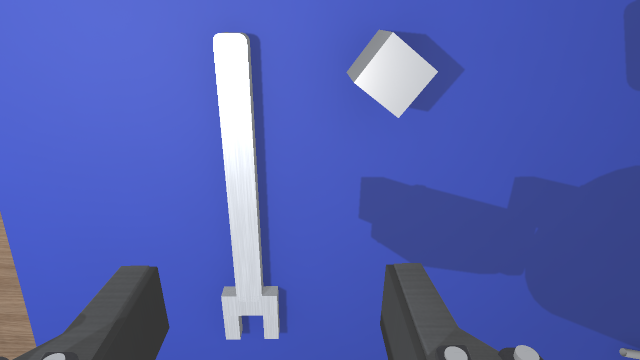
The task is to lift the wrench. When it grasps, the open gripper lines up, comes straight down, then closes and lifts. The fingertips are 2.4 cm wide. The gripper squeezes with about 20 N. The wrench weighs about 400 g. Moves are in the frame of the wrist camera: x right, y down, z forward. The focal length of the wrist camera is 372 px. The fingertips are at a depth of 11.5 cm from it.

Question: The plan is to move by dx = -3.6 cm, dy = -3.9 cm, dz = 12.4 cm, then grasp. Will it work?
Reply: Yes.

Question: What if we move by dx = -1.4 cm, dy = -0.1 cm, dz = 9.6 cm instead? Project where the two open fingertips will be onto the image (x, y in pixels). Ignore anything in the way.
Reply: [209, 242] and [328, 241]

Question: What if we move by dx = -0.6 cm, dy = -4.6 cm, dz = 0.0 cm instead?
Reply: [144, 147] and [362, 147]
